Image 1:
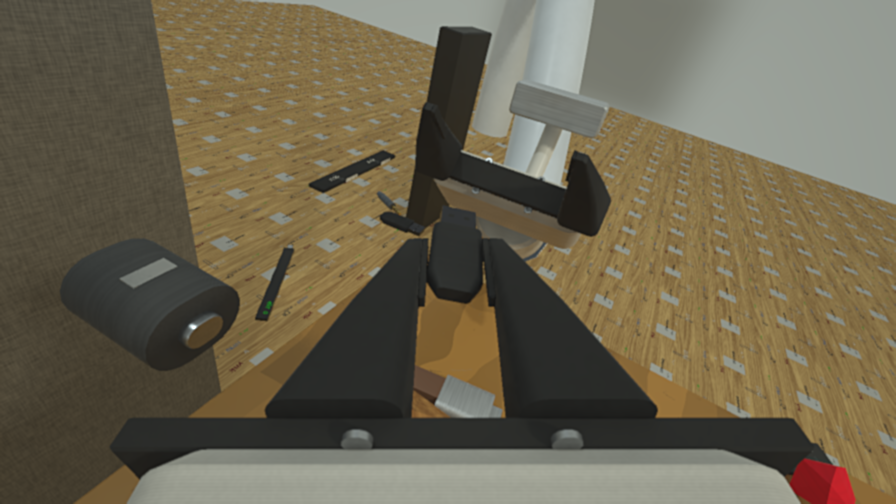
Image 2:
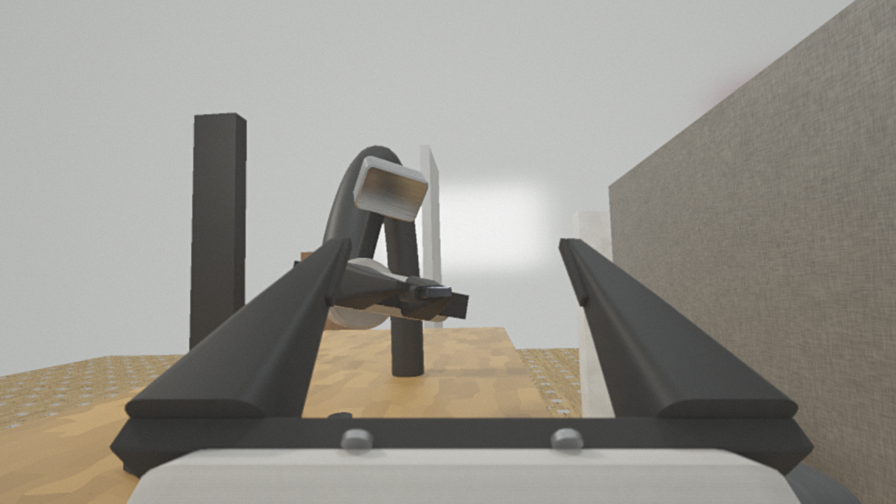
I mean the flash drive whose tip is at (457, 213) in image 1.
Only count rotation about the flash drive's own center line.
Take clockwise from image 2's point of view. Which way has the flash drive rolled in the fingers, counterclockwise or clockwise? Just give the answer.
Counterclockwise
